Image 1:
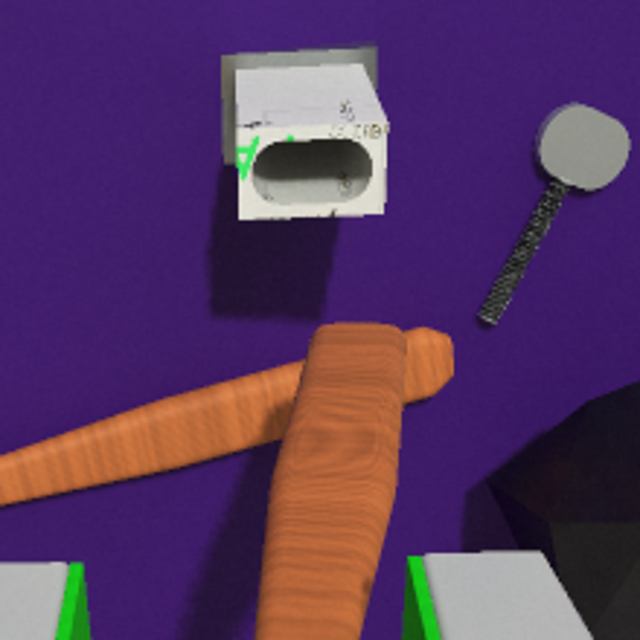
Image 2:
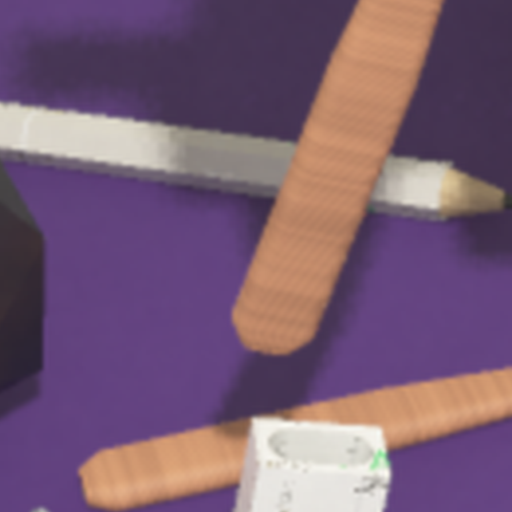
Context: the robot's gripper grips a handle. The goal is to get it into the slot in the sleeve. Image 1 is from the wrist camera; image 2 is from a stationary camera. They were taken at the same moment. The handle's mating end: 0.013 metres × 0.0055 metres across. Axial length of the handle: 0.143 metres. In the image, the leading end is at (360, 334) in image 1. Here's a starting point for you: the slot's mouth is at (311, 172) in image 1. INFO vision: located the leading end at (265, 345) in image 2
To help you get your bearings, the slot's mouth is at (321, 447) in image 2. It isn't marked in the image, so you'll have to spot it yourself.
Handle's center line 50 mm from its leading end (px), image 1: (333, 484)
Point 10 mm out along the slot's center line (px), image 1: (316, 193)
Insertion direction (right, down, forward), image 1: [0.04, -0.56, 0.83]
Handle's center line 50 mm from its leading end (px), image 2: (370, 80)
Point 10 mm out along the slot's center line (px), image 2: (332, 391)
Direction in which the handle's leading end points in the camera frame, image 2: [-0.34, 0.80, 0.50]
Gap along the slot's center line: 2.0 mm
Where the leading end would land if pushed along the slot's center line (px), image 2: (262, 356)
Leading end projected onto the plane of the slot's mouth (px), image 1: (358, 329)
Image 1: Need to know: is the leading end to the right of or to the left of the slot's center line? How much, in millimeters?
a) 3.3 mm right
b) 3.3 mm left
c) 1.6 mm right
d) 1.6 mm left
c
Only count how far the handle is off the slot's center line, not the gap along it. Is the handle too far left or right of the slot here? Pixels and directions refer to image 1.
right
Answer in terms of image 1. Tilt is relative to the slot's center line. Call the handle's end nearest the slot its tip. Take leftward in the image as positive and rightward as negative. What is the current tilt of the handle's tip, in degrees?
-7.0°
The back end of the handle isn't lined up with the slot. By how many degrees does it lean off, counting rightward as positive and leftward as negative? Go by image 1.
-7.0°
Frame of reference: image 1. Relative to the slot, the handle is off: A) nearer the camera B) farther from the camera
B
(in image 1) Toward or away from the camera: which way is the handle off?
Away from the camera
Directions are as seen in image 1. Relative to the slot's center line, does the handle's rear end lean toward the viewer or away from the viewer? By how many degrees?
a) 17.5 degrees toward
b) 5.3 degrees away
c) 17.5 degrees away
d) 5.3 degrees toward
d
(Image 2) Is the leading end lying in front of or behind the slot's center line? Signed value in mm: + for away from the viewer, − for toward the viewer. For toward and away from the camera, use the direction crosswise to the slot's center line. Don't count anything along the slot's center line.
19.8
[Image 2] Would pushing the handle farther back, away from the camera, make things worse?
Yes
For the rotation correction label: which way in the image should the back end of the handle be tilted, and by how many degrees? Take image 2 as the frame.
Left, 8.6°
